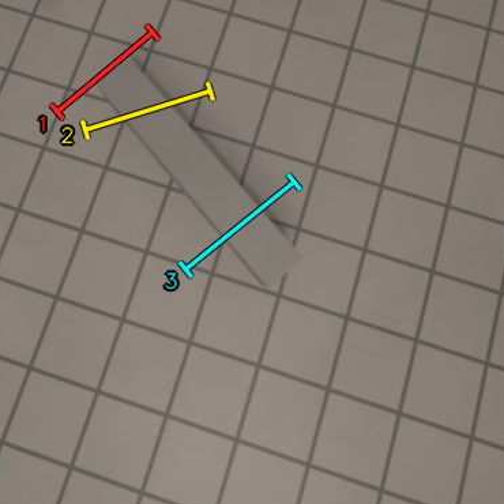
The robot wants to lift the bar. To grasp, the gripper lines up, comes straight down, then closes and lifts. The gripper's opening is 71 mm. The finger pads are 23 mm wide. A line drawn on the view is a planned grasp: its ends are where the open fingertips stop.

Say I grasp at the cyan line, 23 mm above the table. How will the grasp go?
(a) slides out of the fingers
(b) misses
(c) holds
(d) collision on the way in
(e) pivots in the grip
c
